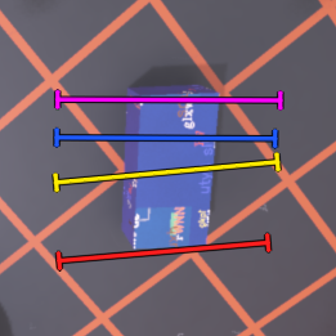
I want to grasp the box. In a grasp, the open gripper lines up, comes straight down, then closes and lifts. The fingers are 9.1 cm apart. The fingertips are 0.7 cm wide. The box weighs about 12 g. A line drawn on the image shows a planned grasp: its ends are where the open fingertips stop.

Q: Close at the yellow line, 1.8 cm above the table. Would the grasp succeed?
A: Yes
